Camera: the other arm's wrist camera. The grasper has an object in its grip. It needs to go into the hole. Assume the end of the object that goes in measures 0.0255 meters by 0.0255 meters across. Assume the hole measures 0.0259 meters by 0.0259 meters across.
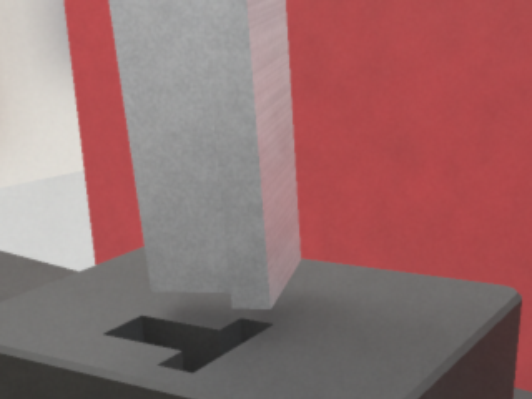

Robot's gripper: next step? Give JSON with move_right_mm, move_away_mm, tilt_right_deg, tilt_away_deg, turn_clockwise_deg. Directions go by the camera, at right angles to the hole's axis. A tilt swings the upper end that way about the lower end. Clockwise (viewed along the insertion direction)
{"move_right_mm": -9.2, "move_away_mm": -13.3, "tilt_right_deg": 3, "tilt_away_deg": 3, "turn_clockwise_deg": 17}
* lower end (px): [222, 281]
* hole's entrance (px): [177, 335]
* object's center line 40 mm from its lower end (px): [200, 63]
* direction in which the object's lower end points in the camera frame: [0.08, 0.88, 0.47]
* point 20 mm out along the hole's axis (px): [168, 226]
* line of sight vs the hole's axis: 70°
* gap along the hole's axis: 5 mm
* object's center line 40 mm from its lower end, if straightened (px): [210, 61]
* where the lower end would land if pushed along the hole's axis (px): [224, 308]
